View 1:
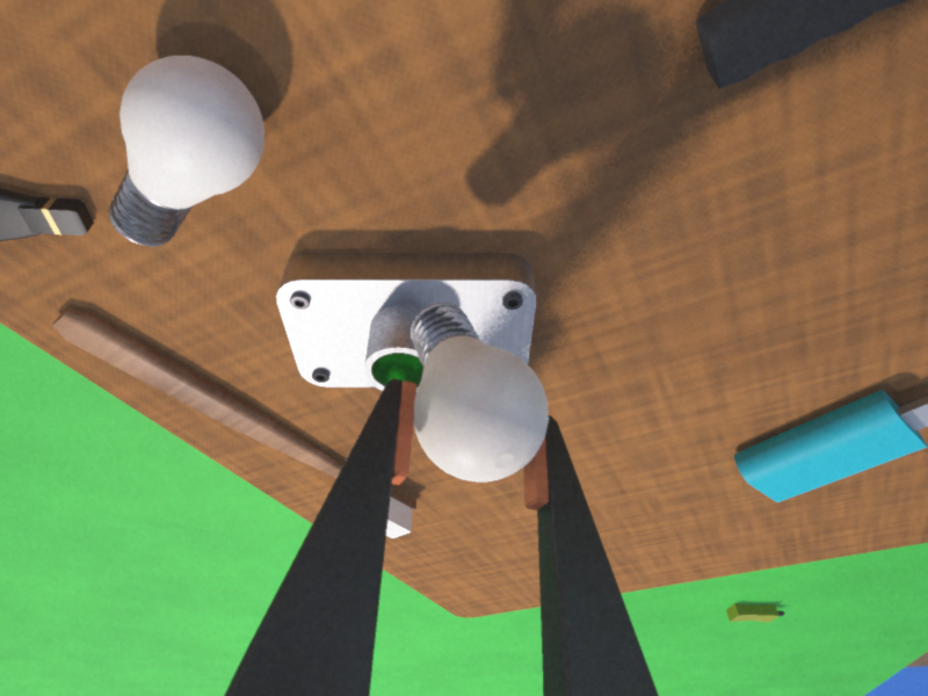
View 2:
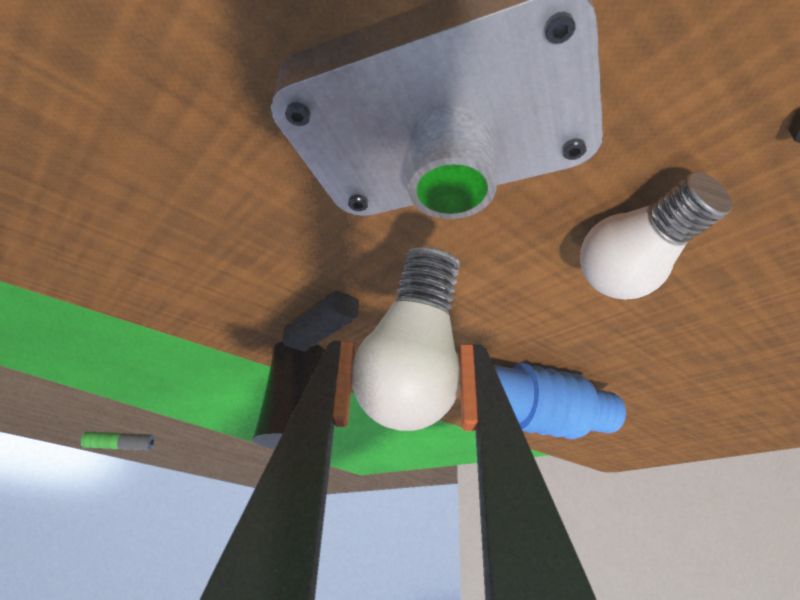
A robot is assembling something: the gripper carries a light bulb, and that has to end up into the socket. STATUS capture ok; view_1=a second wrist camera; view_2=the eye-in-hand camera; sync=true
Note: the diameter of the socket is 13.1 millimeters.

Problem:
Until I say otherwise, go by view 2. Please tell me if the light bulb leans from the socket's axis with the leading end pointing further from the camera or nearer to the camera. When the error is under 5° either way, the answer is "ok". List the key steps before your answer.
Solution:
If it were straight, the light bulb would be seen about 55° from end-on
It's seen about 71° from end-on
Its back end leans 71 - 55 = 16° further from the camera, so its leading end points nearer to the camera
=> nearer
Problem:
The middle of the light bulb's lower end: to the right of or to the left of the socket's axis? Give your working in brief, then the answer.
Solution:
Leading end at (434, 257), socket at (451, 190)
Gap along the axis ≈ 2.0 mm
Pushed straight in, it lands at (433, 249)
Its miss has a component of 18.7 px to the left
Scale that way ≈ 5.02 px/mm
Offset = 18.7 / 5.02 = 3.7 mm
=> left
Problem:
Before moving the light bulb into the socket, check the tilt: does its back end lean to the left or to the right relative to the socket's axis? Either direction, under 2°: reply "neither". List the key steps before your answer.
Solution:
Leading end at (434, 257)
30 mm back along its center line: (401, 395)
If it were straight, that would be at (434, 391)
The difference has a component of 35.7 px to the left
At about 5.21 px/mm, that's 35.7 / 5.21 = 6.9 mm
Its back end leans asin(6.9 / 30) = 13° that way, so its leading end points to the right
=> left
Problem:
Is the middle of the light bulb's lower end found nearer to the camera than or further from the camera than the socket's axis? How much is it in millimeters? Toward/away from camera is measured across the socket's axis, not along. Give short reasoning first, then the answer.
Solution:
View 2: leading end at (434, 257), socket at (451, 190)
View 1: leading end at (438, 326), socket at (400, 372)
Let g be the gap along the axis, d the offset away from view 2's camera, and s the offset to the right in view 2
s ≈ -3.7 mm
In view 2 it looks 13.8 mm out along the axis: 0.73 g + 0.68 d + 0.02 s = 13.8
In view 1 it looks -9.5 mm out along the axis: 0.77 g - 0.63 d - 0.1 s = -9.5
Solving: g = 2.1 mm, d = 18.2 mm
=> 18.2 mm further
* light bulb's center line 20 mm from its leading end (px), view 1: (469, 391)
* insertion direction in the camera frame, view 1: [-0.01, -0.74, 0.67]
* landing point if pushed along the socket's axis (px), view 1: (438, 319)
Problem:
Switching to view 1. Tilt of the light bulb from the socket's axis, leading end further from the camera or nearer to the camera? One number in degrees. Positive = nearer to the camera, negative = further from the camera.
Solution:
-12
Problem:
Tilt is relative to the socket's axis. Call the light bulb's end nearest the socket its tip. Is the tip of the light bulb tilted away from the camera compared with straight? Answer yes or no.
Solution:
yes
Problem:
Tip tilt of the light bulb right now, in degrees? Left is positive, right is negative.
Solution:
+16°
